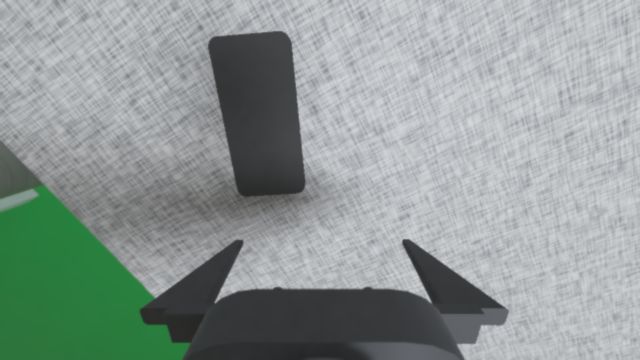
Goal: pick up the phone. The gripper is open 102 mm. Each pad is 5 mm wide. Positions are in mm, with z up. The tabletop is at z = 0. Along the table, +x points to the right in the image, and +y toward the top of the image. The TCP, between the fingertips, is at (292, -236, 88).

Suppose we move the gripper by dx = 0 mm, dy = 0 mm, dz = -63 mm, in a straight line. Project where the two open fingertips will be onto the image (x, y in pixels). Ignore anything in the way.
(265, 200) and (379, 200)

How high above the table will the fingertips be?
24 mm

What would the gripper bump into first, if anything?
Nothing
